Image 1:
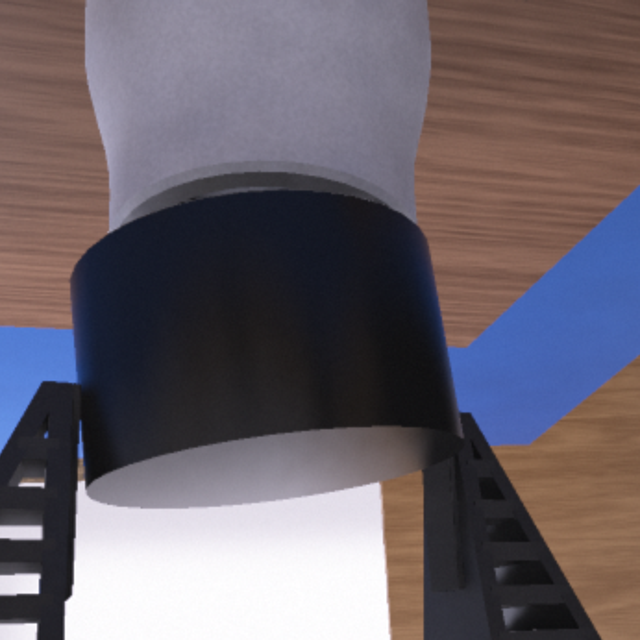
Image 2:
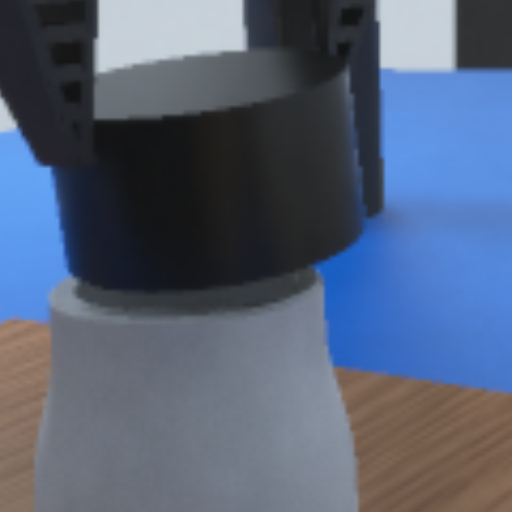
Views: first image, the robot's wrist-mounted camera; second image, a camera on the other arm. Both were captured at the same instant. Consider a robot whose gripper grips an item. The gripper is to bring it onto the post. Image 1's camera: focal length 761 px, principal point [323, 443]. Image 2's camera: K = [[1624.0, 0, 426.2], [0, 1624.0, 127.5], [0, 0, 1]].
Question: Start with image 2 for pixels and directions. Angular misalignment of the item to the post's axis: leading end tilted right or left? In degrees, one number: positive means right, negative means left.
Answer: +5
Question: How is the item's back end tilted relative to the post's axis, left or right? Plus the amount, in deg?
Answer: 5° left
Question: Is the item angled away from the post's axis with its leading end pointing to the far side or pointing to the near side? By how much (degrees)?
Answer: 4° to the far side
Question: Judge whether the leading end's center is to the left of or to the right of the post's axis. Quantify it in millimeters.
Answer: 6.0 mm right
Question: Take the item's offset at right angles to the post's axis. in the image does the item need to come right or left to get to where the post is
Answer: left
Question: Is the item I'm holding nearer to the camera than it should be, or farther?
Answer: It's nearer than it should be.
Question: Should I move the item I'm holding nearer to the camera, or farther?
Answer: I should move it farther.
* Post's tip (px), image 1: [265, 258]
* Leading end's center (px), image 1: [254, 283]
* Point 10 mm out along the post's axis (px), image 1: [267, 313]
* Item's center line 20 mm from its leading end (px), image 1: [270, 404]
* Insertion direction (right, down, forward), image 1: [-0.04, -0.97, 0.25]
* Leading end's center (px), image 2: [217, 242]
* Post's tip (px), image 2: [187, 282]
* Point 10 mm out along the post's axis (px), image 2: [184, 230]
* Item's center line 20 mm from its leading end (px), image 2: [203, 139]
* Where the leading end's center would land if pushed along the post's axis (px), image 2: [219, 281]
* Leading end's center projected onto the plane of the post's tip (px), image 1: [253, 241]
